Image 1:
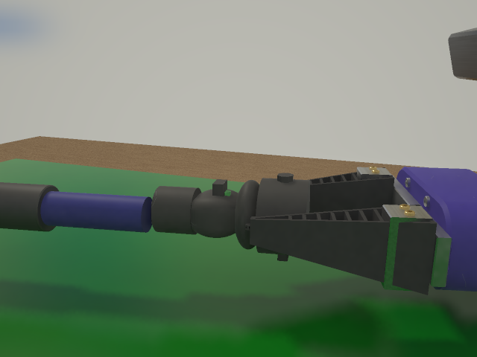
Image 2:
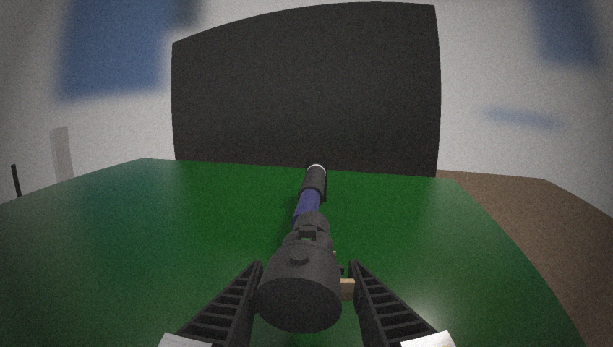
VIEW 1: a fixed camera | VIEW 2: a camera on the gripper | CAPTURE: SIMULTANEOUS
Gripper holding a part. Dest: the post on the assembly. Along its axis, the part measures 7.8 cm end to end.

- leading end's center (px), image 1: (159, 208)
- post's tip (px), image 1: (147, 214)
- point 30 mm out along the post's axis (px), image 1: (204, 218)
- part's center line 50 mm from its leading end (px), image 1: (252, 214)
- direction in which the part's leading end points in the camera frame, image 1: [-0.98, -0.05, 0.18]
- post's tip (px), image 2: (303, 224)
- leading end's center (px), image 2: (312, 226)
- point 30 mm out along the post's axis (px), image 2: (297, 247)
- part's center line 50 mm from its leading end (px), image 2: (304, 270)
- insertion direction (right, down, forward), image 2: [0.11, -0.25, 0.96]
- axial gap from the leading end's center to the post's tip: 0.4 cm
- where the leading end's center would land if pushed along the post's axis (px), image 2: (312, 223)
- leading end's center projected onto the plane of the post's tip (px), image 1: (152, 208)
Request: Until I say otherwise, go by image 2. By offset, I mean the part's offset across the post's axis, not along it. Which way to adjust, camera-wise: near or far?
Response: Far.
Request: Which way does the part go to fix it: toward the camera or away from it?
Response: Away from the camera, 3 mm.
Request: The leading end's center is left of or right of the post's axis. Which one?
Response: right
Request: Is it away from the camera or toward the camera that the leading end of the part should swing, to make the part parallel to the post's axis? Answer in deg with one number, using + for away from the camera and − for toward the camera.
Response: 0
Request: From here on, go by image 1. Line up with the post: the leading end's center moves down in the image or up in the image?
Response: down
